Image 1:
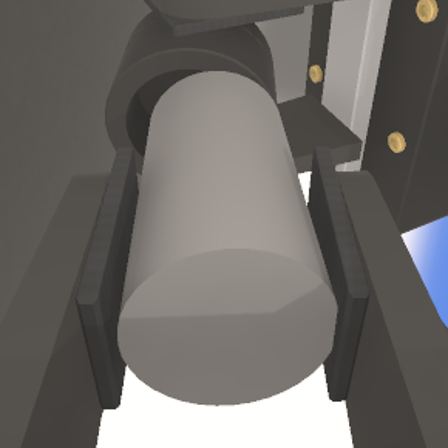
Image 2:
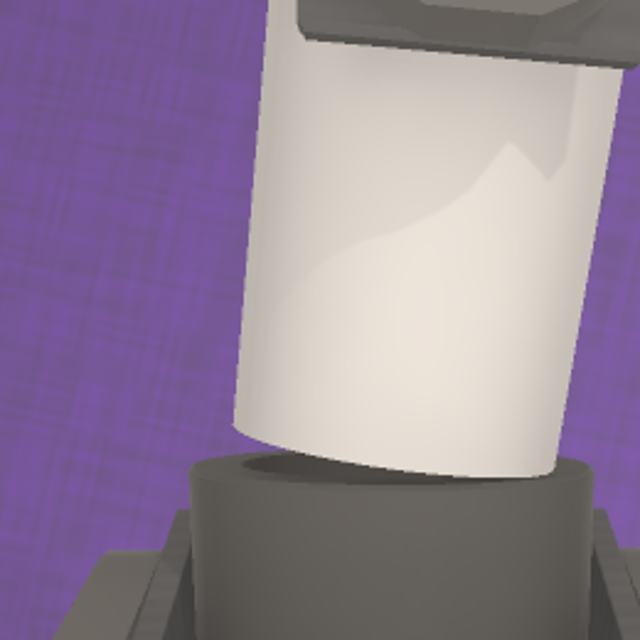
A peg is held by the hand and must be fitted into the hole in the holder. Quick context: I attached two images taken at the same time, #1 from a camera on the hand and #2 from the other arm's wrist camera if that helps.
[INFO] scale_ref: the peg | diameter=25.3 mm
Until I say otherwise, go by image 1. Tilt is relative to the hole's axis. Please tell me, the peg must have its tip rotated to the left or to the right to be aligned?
To the right.
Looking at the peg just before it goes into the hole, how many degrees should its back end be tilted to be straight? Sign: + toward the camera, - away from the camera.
-8°
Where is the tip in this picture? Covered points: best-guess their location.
[216, 132]
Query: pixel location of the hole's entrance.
[192, 127]
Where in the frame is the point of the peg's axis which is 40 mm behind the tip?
[226, 277]
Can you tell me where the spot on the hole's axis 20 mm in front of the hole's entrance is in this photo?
[184, 196]
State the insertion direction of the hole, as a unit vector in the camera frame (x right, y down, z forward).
[-0.03, -0.61, 0.79]
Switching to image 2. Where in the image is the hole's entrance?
[395, 462]
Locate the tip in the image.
[397, 442]
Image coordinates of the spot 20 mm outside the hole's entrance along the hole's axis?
[394, 215]
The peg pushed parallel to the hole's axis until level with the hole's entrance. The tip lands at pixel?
[397, 467]
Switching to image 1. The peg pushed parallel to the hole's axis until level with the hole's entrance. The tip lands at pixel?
[216, 127]
